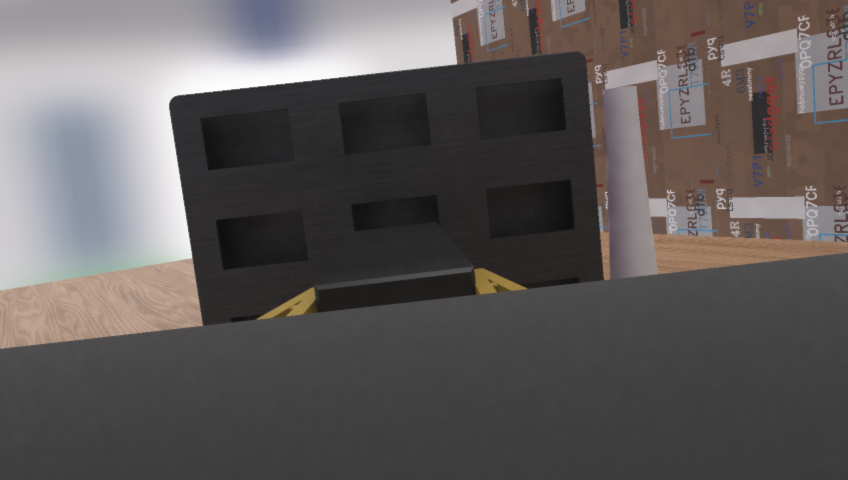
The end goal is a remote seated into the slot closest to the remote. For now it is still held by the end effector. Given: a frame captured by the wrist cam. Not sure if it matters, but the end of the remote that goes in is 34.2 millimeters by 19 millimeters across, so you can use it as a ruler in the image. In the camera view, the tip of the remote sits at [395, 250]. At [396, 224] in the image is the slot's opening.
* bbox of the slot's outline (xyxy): [351, 194, 442, 254]
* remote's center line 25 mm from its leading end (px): [396, 259]
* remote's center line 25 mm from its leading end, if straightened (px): [394, 260]
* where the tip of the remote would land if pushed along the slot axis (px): [396, 242]
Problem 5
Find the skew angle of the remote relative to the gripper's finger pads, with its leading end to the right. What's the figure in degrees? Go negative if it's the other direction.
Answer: -2
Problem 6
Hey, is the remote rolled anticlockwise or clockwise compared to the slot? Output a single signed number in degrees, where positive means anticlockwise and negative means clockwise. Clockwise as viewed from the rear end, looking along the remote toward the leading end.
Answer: 0
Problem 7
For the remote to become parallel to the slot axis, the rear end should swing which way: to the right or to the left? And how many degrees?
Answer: 1 deg left
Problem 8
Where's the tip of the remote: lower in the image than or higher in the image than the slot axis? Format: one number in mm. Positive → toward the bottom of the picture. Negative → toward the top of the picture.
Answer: +7.7
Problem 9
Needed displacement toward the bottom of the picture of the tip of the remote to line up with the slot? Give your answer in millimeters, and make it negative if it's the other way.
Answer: -7.7
